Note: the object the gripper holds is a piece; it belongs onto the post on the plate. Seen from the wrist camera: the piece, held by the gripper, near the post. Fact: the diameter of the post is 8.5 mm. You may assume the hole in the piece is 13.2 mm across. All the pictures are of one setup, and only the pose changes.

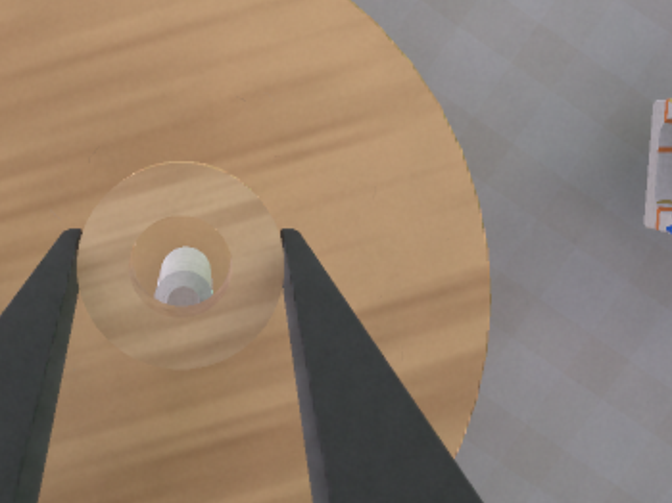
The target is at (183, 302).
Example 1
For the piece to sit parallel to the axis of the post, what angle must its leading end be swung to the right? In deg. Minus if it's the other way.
0
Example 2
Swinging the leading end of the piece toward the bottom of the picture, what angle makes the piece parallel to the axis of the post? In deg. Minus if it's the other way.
0
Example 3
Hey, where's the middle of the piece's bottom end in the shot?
(181, 258)
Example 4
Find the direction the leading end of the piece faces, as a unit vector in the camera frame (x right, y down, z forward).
[0.00, -0.06, 1.00]

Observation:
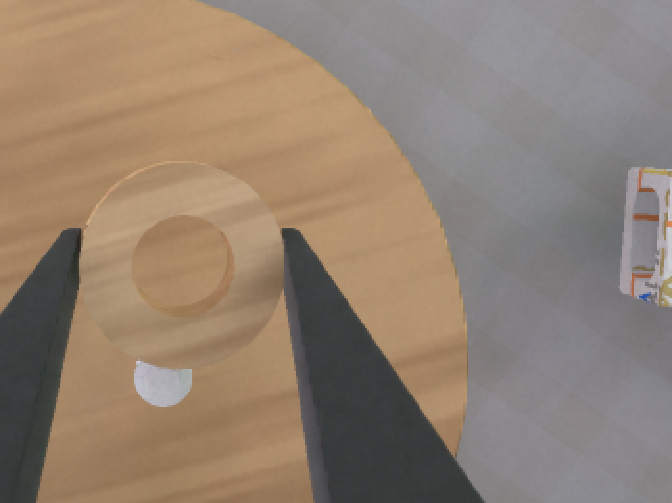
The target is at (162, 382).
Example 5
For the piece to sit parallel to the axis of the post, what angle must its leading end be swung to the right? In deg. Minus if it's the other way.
6
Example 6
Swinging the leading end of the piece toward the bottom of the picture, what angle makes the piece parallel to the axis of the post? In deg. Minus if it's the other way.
0
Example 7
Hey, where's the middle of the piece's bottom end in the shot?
(178, 258)
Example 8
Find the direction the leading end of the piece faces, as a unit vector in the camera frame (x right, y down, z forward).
[-0.11, -0.05, 0.99]

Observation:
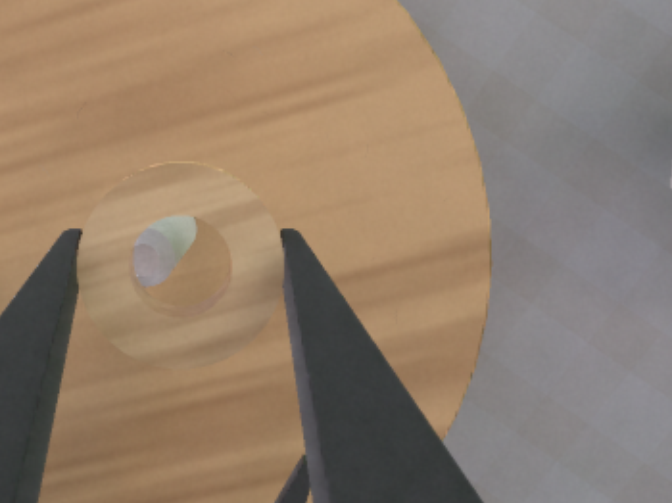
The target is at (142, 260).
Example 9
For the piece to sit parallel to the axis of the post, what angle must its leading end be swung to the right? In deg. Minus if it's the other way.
7
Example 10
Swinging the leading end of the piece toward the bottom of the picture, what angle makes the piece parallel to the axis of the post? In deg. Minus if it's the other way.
-3
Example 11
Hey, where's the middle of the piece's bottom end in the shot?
(181, 258)
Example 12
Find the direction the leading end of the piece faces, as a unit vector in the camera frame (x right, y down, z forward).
[0.00, -0.06, 1.00]

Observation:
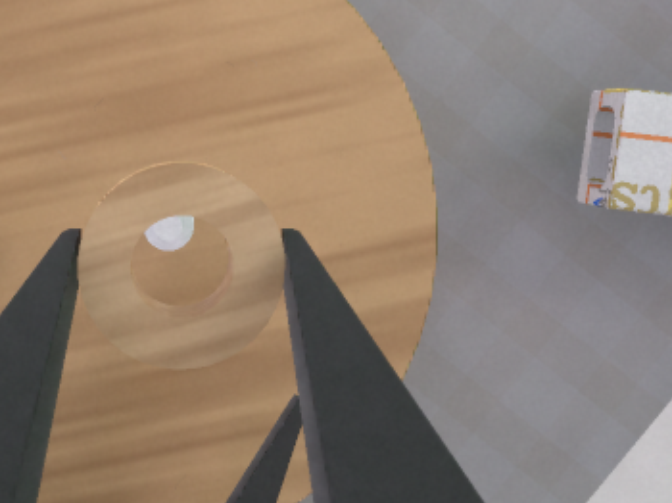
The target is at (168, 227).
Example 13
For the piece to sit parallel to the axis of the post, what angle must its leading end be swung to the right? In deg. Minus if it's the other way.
3
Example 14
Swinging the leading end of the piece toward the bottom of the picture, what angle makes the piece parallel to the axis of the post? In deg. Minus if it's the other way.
0
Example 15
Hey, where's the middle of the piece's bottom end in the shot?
(180, 258)
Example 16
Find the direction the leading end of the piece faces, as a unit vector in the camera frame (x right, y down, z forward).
[-0.06, -0.06, 1.00]

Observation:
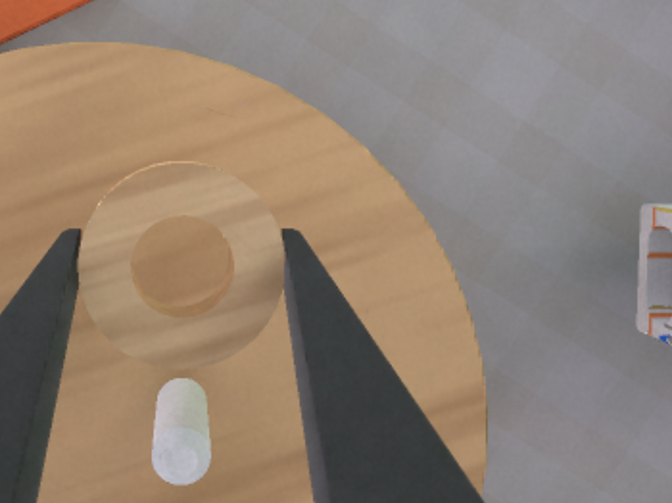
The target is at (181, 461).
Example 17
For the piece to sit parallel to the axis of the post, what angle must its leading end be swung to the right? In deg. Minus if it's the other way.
3
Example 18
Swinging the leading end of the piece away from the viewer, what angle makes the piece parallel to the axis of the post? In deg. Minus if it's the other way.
0
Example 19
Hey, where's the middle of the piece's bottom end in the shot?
(179, 258)
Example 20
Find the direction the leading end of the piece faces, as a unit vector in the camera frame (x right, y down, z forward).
[-0.07, -0.06, 1.00]

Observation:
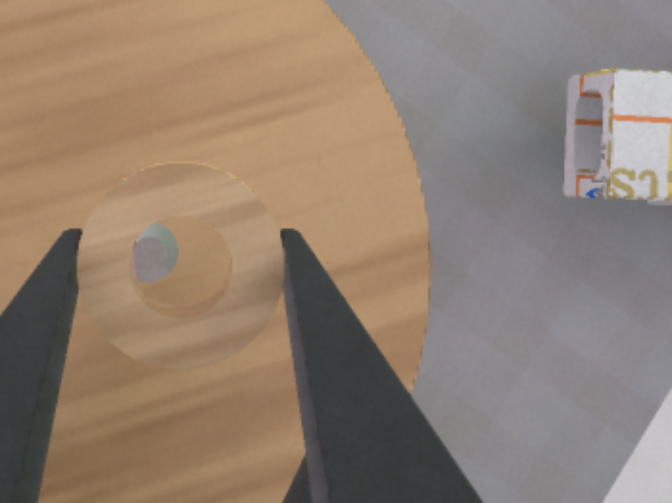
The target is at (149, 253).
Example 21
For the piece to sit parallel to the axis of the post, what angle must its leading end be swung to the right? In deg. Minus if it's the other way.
-8
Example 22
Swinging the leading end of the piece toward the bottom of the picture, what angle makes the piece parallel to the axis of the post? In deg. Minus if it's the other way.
3
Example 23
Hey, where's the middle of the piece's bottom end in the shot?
(181, 258)
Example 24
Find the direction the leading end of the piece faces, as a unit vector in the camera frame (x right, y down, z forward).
[0.00, -0.06, 1.00]

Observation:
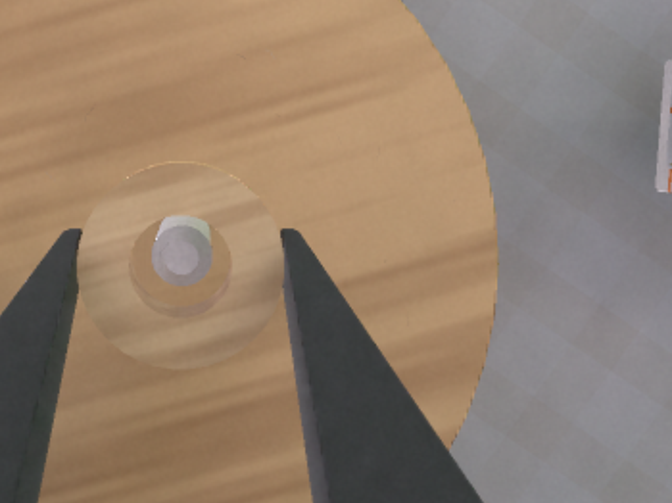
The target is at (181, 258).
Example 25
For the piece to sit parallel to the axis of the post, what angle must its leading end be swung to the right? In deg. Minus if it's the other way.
0
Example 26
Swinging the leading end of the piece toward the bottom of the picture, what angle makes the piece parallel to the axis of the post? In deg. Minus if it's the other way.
0
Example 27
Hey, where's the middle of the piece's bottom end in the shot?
(181, 258)
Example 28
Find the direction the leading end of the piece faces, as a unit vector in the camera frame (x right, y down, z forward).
[0.00, -0.06, 1.00]

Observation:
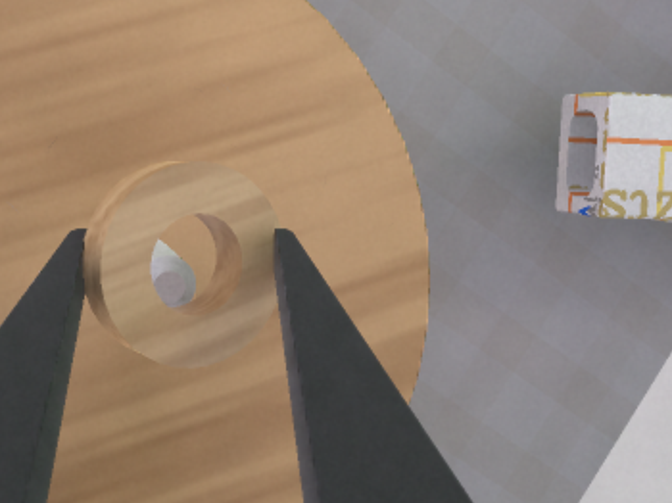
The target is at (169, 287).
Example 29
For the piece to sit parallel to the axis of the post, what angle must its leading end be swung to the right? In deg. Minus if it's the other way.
17
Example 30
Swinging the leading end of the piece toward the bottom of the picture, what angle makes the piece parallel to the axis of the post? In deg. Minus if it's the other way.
-1
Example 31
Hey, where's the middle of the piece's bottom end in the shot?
(173, 258)
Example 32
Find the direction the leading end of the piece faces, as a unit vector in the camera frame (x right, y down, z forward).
[-0.45, -0.02, 0.89]
